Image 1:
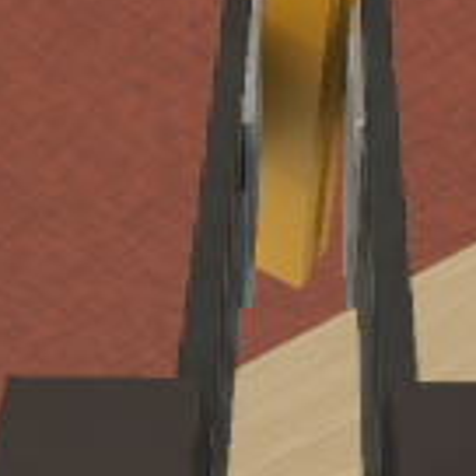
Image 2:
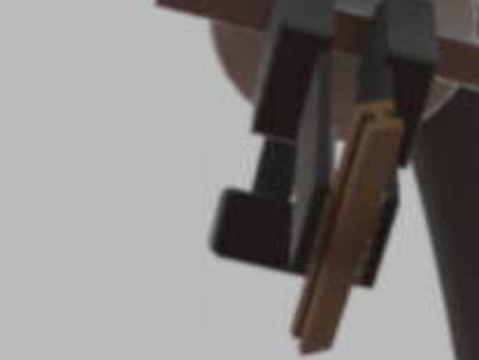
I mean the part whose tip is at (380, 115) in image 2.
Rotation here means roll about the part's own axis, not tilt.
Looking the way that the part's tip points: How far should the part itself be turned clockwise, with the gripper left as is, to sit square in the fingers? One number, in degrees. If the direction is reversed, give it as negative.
-28
